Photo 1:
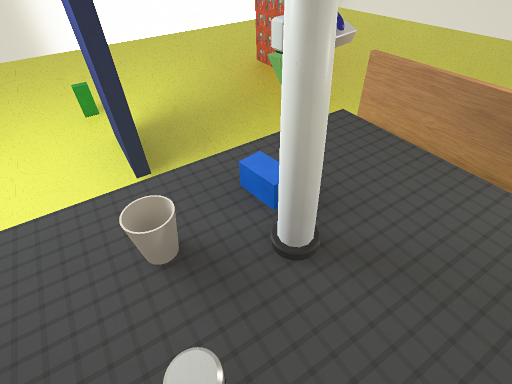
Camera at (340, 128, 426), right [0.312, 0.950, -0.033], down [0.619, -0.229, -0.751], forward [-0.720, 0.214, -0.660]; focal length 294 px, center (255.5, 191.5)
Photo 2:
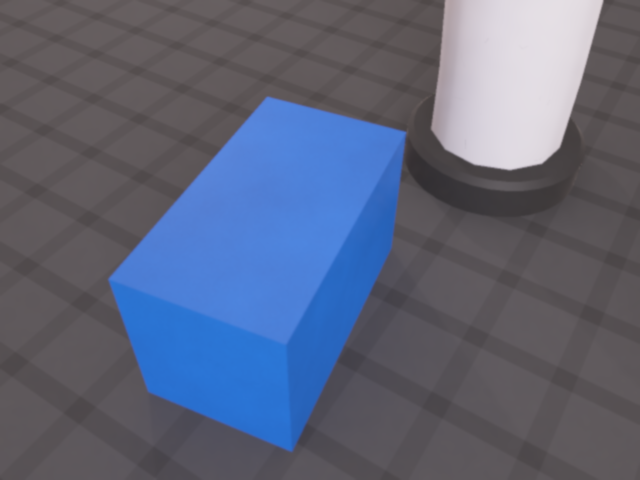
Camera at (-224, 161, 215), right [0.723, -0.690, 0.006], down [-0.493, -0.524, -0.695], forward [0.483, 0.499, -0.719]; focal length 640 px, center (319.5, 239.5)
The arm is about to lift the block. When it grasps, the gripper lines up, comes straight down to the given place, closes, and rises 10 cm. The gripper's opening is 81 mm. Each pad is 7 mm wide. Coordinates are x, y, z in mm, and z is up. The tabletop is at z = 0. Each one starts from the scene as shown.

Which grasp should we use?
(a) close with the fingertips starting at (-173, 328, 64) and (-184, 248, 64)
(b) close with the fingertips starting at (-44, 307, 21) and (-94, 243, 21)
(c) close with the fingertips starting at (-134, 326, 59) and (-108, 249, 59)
(c)

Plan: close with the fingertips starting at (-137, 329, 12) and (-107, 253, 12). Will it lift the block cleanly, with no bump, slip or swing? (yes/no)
yes
